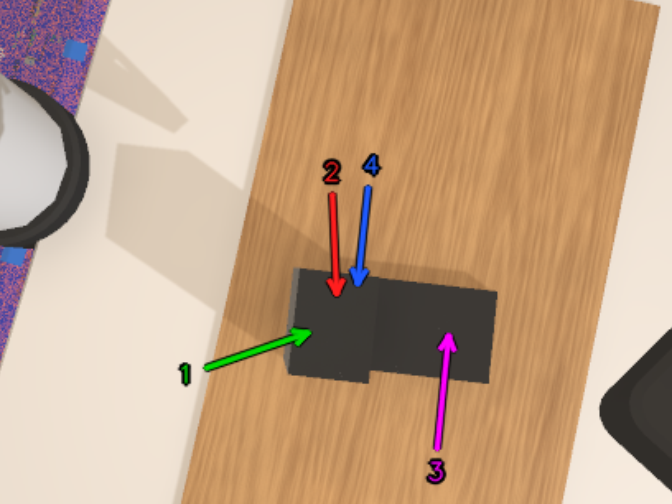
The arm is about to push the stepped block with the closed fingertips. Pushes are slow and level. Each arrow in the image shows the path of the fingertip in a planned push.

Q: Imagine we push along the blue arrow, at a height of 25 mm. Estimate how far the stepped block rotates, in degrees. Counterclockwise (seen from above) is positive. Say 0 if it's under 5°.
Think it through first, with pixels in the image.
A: The push goes from (368, 187) to (357, 283).
In the image, it goes mostly down.
The center of mass is at (352, 322).
The push's line passes through the center of mass.
Pushing down, through the center of mass, slides it with almost no turn.
Answer: 0
